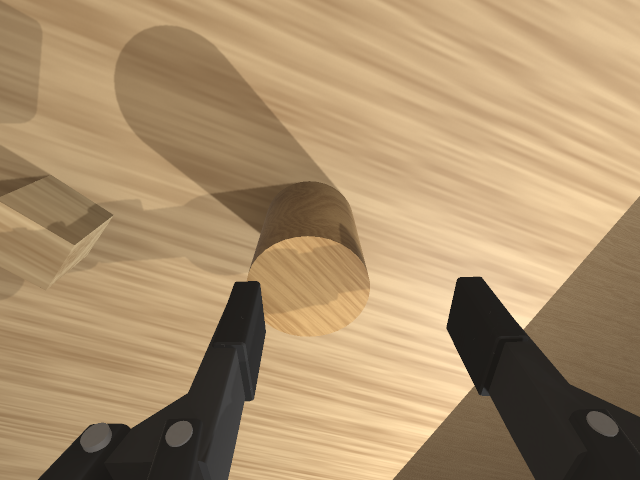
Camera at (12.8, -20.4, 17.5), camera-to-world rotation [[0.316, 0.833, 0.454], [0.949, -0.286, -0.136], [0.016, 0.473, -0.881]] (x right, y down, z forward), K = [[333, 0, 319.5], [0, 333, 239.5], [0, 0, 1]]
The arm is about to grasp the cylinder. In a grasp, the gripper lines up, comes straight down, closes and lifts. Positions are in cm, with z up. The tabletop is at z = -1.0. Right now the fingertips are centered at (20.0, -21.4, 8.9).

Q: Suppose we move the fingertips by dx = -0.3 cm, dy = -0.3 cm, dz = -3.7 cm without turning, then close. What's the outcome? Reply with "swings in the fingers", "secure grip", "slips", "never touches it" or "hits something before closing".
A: hits something before closing

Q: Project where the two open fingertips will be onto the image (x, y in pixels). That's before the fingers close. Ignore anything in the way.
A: (265, 247) and (410, 244)

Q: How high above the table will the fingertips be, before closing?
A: 6.2 cm
